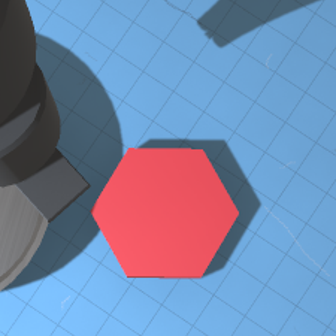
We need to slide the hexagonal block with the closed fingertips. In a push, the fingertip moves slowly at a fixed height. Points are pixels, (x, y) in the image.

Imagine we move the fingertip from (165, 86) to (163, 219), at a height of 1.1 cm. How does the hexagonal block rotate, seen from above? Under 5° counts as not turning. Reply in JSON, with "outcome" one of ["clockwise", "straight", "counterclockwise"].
{"outcome": "straight"}

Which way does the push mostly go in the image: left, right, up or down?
down
